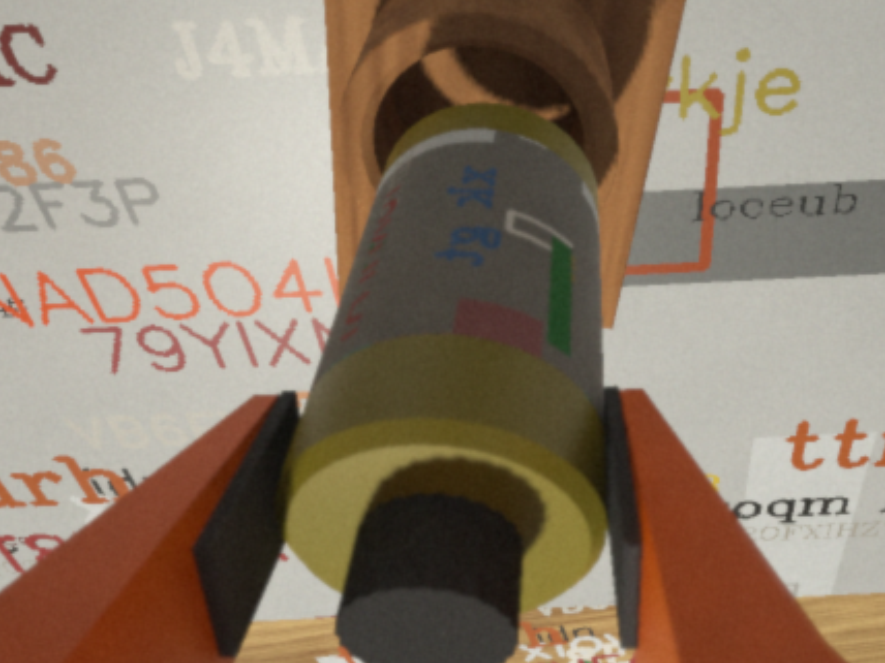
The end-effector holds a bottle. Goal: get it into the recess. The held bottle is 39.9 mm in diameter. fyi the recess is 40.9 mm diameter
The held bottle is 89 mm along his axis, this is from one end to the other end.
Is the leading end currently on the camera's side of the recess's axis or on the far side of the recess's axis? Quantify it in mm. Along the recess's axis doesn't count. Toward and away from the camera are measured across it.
Far side, 4 mm
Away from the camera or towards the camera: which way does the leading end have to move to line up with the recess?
Towards
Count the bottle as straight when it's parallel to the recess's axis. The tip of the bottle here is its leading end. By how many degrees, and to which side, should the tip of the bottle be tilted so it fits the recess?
2° to the left
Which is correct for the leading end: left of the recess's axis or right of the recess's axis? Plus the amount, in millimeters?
Right, 3 mm
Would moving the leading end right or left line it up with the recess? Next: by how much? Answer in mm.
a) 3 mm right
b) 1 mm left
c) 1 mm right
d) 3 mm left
d
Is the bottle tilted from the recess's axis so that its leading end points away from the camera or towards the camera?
Towards
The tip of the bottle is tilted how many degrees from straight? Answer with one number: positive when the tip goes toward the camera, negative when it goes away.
+2°
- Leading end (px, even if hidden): (491, 197)
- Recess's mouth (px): (479, 154)
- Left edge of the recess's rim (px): (371, 141)
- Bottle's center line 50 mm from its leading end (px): (464, 385)
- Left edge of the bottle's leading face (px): (395, 183)
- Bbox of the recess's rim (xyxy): [372, 50, 585, 243]
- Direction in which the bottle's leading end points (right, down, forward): [0.01, -0.67, 0.74]
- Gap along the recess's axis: 9 mm
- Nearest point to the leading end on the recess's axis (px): (476, 178)
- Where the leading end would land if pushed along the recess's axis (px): (493, 173)
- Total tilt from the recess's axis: 2°
